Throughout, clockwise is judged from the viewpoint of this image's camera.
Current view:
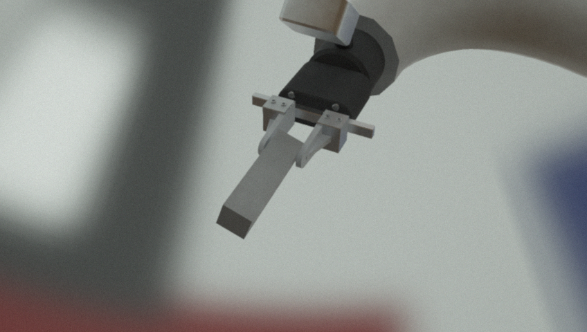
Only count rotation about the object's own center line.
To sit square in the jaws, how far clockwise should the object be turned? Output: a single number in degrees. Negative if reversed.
-19
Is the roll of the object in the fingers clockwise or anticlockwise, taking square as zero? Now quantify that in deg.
19 degrees clockwise
